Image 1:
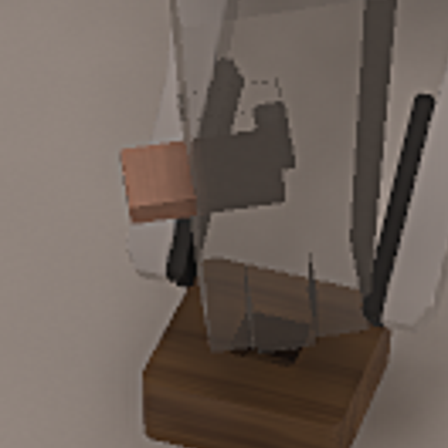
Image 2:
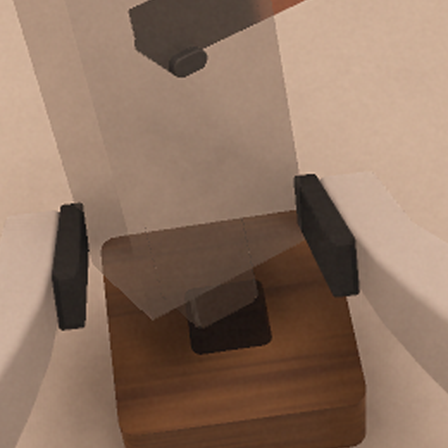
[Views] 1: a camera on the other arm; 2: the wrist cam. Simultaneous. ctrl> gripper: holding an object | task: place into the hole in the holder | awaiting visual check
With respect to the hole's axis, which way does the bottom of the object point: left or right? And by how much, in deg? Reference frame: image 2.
right, 4°
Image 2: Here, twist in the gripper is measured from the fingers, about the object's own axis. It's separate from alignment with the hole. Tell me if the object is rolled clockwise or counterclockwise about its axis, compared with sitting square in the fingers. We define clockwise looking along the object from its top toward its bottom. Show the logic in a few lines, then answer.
Across its bottom, its midline runs from (182, 314) to (238, 285)
Square in the fingers, that would run from (178, 306) to (243, 293)
So it's rolled about 26° counterclockwise
Final answer: counterclockwise
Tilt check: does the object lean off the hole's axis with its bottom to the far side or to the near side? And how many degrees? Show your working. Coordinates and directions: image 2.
Bottom at (210, 299)
20 mm back along its center line: (163, 94)
If it were straight, that would be at (189, 146)
The difference has a component of 64.3 px to the far side
At about 10.17 px/mm, that's 64.3 / 10.17 = 6.3 mm
Its top leans asin(6.3 / 20) = 18° that way, so its bottom points to the near side
Final answer: near side, 18°
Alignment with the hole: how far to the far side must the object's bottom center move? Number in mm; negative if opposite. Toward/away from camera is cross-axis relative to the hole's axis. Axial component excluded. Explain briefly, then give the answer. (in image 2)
Image 2: bottom at (210, 299), hole at (227, 316)
Image 1: bottom at (281, 324), hole at (270, 338)
Let g be the gap along the axis, d the offset away from image 2's camera, and s the offset to the right in image 2
s ≈ -1.2 mm
In image 2 it looks 1.5 mm out along the axis: 0.55 g + 0.83 d + 0.01 s = 1.5
In image 1 it looks 1.3 mm out along the axis: 0.77 g - 0.61 d + 0.2 s = 1.3
Solving: g = 2.3 mm, d = 0.3 mm
Final answer: -0.3
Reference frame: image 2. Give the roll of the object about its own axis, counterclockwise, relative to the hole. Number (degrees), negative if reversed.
27
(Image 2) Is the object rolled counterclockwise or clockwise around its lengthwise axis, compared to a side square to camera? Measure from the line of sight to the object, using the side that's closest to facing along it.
counterclockwise
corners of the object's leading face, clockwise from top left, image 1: (248, 304), (304, 296), (313, 345), (257, 353)
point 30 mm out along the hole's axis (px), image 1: (279, 62)
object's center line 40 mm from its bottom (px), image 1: (278, 46)
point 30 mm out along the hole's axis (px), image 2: (196, 74)
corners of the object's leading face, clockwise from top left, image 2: (166, 299), (221, 271), (256, 300), (200, 330)
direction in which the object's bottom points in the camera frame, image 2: [0.23, 0.79, 0.57]
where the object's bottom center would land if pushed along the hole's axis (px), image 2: (212, 315)
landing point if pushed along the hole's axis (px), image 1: (280, 343)
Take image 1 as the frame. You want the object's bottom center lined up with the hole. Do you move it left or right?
left
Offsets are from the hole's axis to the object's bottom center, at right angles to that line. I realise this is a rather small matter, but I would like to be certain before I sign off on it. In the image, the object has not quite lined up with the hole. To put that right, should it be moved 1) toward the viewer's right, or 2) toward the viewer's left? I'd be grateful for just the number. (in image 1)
2
